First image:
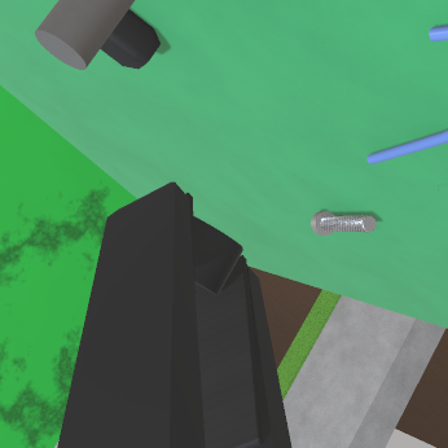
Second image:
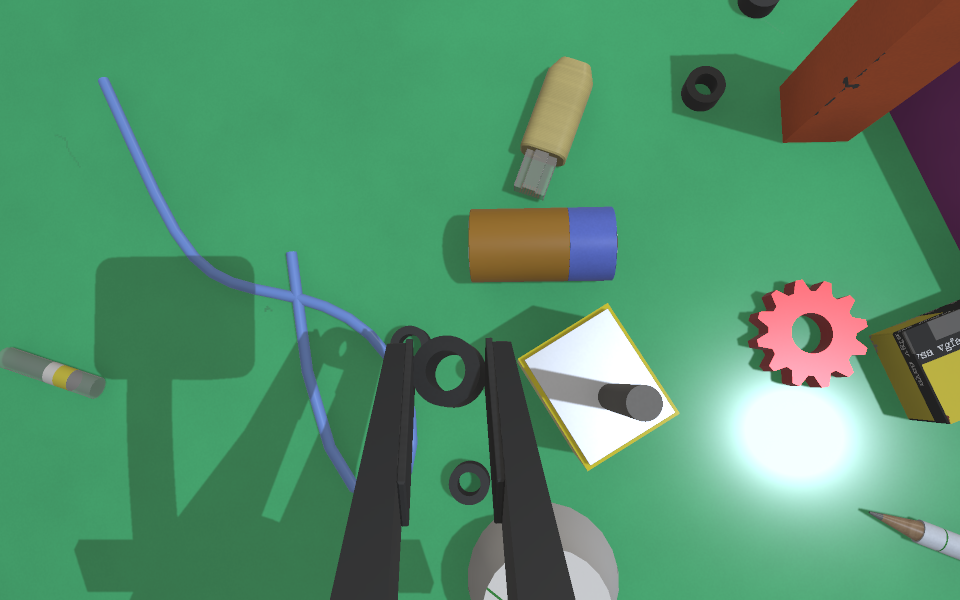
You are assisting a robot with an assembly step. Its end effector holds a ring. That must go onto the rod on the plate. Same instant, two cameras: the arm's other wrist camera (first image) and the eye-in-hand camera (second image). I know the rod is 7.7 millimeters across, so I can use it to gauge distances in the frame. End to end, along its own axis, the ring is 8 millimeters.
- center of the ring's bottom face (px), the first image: [205, 226]
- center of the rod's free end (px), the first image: [60, 50]
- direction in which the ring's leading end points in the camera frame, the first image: [0.49, -0.86, 0.16]
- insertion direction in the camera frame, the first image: [0.51, -0.81, 0.28]
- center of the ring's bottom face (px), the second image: [454, 374]
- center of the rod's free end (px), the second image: [644, 403]
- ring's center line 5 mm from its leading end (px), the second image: [449, 372]
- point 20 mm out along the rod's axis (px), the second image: [665, 407]
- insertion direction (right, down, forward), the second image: [0.06, 0.12, 0.99]
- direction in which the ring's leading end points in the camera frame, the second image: [0.17, 0.19, 0.97]
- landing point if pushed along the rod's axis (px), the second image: [455, 374]
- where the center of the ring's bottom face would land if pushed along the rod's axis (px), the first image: [213, 212]
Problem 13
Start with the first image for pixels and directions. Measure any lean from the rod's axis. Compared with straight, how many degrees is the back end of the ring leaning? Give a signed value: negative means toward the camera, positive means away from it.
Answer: +7°
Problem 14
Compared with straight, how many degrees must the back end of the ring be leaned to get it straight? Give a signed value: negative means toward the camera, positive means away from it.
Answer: -7°
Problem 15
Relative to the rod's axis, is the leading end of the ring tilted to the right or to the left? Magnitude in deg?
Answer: left, 3°
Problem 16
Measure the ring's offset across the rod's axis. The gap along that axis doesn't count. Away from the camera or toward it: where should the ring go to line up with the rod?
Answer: Toward it
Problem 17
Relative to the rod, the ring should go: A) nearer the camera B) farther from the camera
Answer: A
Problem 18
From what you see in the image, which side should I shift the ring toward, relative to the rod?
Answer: The left
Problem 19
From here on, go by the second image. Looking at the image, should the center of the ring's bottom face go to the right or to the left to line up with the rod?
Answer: right
